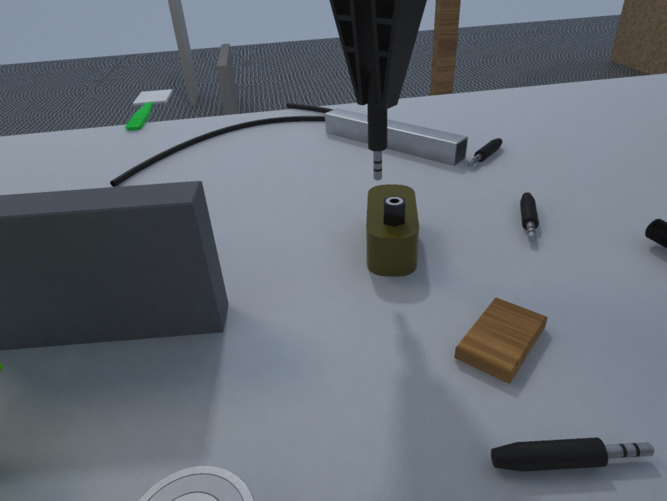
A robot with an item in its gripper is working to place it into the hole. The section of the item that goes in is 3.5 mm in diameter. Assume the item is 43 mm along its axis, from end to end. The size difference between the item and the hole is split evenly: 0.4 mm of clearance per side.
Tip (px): (377, 178)
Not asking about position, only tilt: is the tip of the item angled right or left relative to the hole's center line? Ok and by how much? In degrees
0.3 degrees right
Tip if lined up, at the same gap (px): (395, 177)
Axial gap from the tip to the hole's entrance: 11.0 mm
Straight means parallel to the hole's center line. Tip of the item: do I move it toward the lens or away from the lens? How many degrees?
Toward the lens, 3.3°
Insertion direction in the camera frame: [0.05, 0.83, 0.55]
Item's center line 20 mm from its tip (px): (377, 132)
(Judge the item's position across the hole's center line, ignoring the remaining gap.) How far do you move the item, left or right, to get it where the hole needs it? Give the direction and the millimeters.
7.0 mm right
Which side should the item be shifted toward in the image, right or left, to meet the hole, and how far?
Right, 7.0 mm
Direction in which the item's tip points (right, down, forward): [0.06, 0.80, 0.60]
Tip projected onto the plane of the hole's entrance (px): (377, 202)
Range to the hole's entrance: 20.7 cm
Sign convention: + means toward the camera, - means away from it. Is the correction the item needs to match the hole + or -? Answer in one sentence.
The correction is -.
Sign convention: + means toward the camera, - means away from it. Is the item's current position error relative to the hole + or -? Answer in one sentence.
The error is +.
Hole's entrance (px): (394, 201)
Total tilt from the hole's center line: 3.3 degrees
